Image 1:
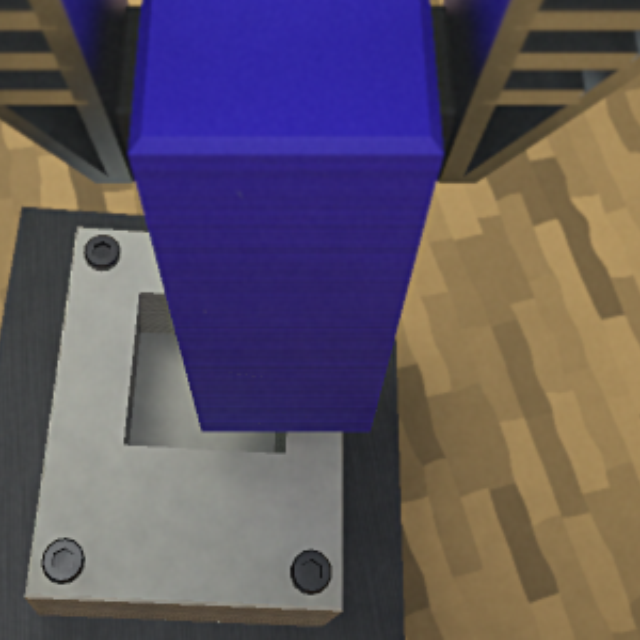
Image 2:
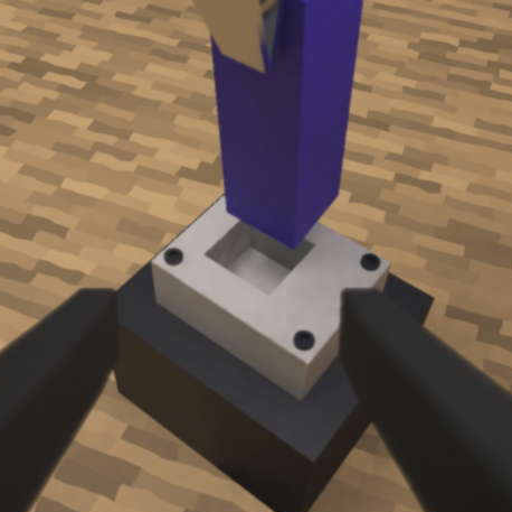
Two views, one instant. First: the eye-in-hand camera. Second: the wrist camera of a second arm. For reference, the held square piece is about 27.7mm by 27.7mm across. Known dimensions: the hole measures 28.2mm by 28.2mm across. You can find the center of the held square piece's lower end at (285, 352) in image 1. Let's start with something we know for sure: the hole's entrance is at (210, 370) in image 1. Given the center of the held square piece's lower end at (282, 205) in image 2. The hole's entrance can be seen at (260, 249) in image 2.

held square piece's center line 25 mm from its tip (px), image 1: (285, 298)
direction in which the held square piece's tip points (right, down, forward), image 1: [0.00, 0.51, 0.86]
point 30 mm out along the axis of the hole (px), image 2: (264, 188)
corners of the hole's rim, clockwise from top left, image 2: (203, 254), (252, 208), (316, 244), (269, 295)
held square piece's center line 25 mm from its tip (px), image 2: (283, 156)
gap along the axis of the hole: 11.7 mm
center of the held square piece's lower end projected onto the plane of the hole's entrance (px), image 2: (280, 228)
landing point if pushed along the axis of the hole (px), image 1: (278, 373)

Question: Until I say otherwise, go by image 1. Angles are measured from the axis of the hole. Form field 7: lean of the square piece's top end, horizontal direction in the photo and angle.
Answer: Left, 6.1°

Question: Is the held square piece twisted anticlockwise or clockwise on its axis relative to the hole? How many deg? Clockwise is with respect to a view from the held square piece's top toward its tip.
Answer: 1.5° anticlockwise

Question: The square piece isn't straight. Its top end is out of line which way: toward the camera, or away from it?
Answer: toward

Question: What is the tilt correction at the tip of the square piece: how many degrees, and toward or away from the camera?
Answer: 1.5° toward the camera

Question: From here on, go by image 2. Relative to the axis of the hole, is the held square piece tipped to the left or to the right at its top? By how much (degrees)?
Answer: 3.0° left

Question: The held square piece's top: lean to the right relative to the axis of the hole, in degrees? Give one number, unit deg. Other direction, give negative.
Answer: -3.0
